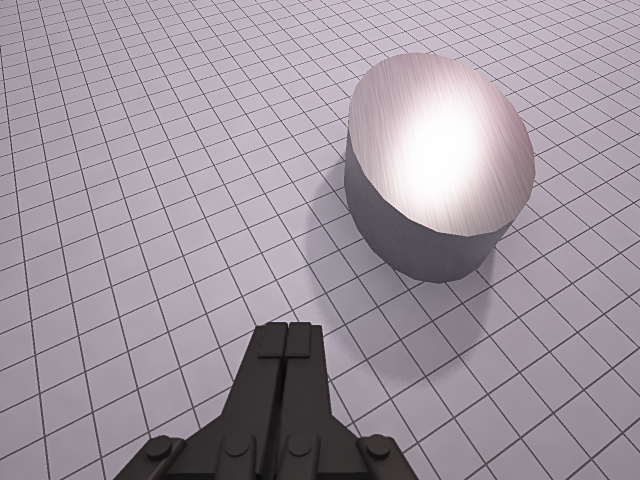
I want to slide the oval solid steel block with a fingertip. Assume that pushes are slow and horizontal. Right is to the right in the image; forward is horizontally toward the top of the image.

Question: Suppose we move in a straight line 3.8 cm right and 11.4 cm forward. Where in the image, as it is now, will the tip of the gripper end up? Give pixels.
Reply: (376, 120)

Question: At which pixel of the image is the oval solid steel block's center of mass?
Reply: (426, 156)

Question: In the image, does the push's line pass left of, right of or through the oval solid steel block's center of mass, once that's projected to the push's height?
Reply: Left of it

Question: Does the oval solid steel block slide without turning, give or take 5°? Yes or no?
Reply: No

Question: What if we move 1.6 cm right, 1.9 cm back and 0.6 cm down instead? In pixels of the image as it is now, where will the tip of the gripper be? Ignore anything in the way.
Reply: (341, 418)

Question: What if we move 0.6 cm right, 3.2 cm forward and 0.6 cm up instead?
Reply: (308, 256)

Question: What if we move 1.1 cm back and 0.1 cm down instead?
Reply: (288, 385)
